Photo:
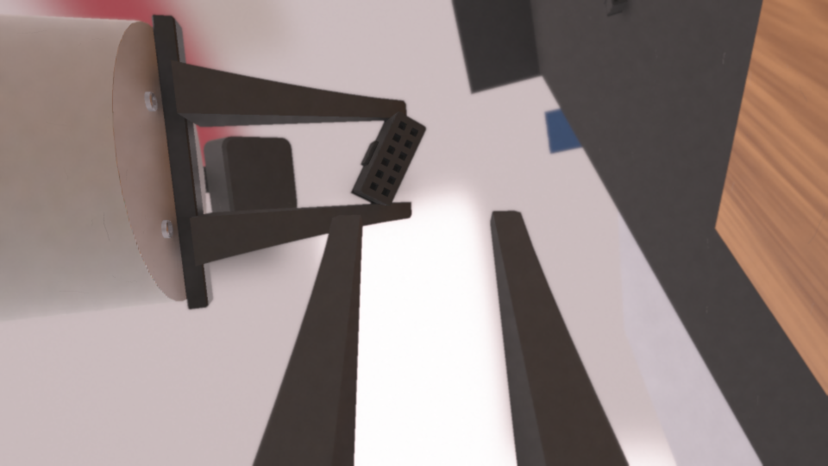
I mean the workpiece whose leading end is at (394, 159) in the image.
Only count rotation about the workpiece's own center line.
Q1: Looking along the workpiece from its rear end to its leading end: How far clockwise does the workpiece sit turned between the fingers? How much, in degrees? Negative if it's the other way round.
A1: -29
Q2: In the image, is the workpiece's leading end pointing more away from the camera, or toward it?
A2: toward
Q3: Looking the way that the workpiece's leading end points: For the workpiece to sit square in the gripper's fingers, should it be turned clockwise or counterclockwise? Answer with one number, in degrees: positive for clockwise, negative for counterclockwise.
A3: 29
